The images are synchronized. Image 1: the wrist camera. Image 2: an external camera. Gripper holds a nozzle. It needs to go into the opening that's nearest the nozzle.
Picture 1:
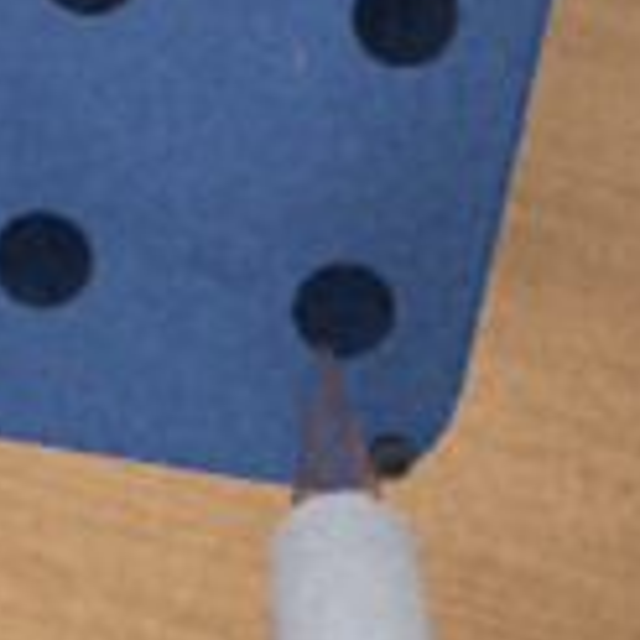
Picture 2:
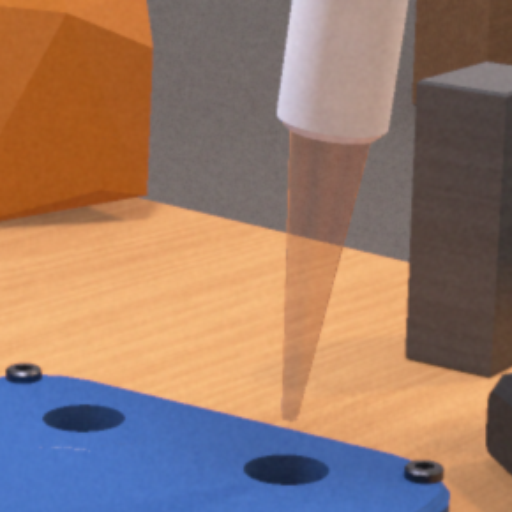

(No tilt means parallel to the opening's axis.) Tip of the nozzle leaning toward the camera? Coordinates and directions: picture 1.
Yes
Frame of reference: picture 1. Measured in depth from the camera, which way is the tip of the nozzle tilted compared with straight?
Toward the camera
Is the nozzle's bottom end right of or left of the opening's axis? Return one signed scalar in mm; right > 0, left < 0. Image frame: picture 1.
-2.5
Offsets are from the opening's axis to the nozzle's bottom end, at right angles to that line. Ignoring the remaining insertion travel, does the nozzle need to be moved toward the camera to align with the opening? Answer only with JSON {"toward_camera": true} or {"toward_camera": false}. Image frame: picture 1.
{"toward_camera": true}
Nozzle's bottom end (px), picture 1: (320, 350)
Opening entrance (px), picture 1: (344, 310)
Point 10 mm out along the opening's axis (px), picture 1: (349, 351)
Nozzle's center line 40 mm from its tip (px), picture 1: (346, 605)
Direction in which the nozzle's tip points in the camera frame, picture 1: [0.03, -0.45, 0.89]
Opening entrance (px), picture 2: (286, 469)
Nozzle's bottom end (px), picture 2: (289, 418)
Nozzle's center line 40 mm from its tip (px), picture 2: (341, 61)
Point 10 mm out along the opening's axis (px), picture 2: (288, 384)
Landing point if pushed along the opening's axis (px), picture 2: (287, 478)
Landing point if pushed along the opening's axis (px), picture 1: (318, 322)
